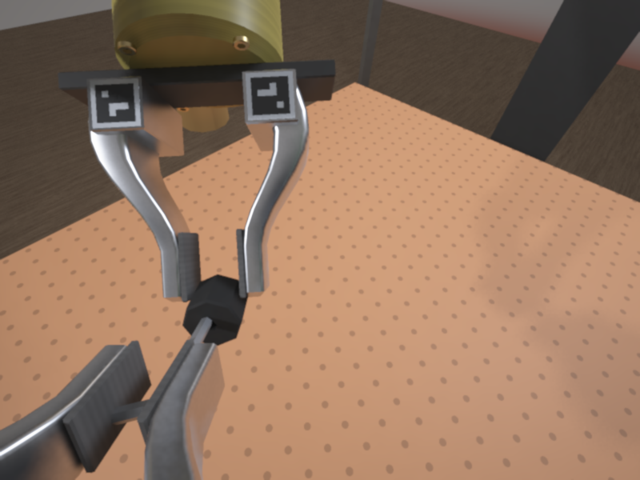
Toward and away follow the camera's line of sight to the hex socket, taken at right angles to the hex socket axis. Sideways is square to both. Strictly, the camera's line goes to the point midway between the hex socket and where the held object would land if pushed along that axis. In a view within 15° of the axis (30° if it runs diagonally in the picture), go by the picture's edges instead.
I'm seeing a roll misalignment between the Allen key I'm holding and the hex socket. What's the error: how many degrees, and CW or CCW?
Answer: 14.6° CCW
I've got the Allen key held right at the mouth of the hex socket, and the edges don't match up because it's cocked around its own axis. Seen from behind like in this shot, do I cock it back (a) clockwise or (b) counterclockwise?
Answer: a
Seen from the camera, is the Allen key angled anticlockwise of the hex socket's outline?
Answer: Yes
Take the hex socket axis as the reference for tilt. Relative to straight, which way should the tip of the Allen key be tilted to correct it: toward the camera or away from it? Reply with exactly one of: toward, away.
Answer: toward
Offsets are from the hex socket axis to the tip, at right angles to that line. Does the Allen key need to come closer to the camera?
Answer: No.
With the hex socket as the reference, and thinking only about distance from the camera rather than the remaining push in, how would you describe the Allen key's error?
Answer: Closer to the camera than the target
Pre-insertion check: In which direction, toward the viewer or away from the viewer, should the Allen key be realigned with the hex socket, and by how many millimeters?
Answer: Away from the viewer, 1.5 mm
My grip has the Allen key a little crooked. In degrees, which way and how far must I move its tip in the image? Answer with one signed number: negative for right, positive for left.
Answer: 4.6°
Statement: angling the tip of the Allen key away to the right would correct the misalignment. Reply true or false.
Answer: false
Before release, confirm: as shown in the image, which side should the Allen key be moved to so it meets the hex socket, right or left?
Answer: Right
